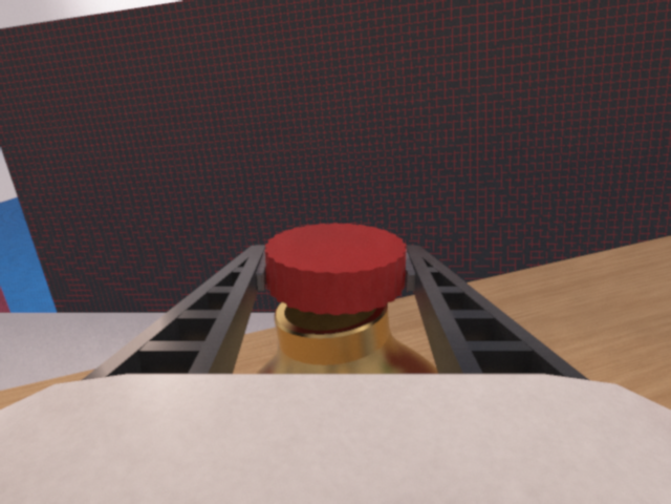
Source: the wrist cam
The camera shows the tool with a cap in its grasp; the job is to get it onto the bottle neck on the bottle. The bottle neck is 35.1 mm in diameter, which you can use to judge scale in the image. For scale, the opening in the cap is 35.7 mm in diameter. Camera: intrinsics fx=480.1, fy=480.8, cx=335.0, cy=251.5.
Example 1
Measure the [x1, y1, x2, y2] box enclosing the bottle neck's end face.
[276, 283, 385, 334]
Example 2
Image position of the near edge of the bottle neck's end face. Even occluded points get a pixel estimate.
(333, 333)
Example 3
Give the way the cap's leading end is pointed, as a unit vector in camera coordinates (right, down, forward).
[0.00, 0.93, 0.36]
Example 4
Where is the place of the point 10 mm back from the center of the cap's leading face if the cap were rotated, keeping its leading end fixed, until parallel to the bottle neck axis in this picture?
(332, 251)
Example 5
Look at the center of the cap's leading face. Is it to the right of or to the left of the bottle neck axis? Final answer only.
right
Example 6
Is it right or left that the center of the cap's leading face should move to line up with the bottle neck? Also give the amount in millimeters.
left, 2 mm
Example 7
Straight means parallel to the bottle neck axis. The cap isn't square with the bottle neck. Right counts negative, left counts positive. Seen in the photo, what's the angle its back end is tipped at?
-6°
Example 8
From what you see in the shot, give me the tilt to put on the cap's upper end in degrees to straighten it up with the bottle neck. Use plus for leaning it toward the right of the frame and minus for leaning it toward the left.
-6°
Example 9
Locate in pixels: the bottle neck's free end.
(330, 306)
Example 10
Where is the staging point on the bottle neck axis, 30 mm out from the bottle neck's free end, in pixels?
(319, 212)
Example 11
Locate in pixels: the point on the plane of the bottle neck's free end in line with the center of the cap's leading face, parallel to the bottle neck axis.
(338, 304)
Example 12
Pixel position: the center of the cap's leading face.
(335, 281)
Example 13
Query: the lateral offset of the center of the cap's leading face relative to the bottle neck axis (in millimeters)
3 mm
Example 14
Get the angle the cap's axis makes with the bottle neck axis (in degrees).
6 degrees
